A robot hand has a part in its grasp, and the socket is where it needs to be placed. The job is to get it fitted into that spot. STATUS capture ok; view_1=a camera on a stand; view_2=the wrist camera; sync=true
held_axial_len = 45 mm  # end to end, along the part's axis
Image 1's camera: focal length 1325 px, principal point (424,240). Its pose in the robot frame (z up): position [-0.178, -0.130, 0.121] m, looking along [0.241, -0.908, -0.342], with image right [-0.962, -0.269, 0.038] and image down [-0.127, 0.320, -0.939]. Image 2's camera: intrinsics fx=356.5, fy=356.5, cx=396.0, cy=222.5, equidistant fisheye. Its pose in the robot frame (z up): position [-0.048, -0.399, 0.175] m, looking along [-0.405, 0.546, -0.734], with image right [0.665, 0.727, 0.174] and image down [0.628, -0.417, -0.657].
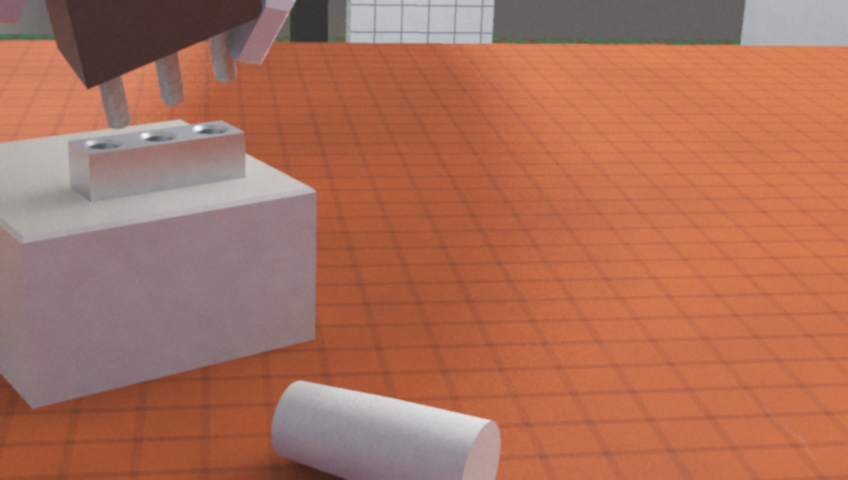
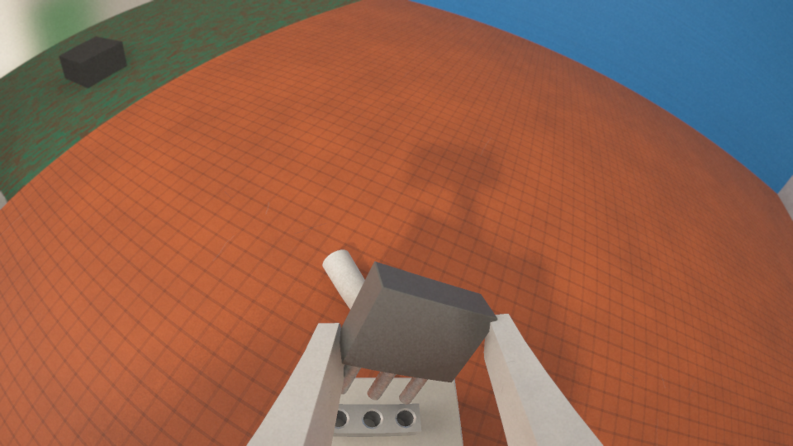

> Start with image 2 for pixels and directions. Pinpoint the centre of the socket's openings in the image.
(372,418)

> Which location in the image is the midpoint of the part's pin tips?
(373,394)

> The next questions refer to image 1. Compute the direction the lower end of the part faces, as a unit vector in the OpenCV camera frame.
[-0.03, 0.62, 0.79]

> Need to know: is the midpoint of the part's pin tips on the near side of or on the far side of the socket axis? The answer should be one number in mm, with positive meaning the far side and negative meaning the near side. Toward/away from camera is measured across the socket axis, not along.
-6

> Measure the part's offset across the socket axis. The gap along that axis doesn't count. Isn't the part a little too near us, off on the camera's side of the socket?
Yes

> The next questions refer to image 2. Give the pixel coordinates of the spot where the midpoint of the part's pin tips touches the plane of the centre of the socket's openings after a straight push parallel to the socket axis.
(370,401)

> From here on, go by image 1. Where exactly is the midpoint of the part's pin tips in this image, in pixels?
(173,97)

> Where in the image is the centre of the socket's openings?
(158,136)

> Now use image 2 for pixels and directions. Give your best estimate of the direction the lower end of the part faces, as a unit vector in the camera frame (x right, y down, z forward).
[-0.43, 0.86, 0.29]

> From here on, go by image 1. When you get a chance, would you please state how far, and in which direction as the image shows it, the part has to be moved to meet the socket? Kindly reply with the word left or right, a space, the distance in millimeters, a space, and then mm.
left 3 mm

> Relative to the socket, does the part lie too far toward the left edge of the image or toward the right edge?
It lies too far toward the right edge.

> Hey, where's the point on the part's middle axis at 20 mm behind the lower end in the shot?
(160,23)

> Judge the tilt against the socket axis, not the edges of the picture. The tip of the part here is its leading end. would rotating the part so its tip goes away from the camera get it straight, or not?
no

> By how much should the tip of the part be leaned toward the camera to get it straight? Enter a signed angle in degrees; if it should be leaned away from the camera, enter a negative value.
31°

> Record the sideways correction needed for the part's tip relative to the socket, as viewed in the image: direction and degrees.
Left, 6°

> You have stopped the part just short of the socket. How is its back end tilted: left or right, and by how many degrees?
Left, 6°

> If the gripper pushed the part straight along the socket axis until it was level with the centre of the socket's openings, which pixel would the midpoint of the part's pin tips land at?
(174,144)

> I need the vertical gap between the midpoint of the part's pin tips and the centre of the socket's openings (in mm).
10 mm

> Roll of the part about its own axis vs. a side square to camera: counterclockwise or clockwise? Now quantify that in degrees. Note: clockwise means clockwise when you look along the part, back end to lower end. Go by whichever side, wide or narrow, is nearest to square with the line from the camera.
counterclockwise, 21°

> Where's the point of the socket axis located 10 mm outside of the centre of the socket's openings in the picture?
(156,89)

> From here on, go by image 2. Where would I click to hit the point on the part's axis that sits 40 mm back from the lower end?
(430,305)

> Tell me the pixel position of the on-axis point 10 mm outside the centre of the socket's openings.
(375,413)
